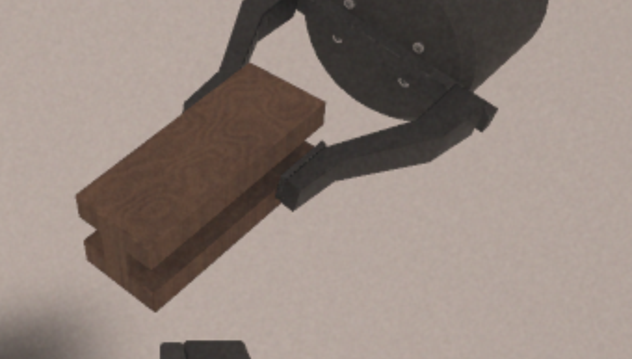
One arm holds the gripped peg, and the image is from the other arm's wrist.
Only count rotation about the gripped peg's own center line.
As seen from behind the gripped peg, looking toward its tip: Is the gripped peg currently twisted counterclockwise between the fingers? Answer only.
no

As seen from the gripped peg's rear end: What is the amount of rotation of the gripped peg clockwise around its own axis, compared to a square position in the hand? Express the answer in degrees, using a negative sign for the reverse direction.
10

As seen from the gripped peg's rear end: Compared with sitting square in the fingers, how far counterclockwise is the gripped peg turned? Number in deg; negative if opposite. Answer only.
-10

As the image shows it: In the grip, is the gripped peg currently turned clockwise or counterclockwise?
counterclockwise

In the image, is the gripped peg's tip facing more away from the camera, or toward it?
toward
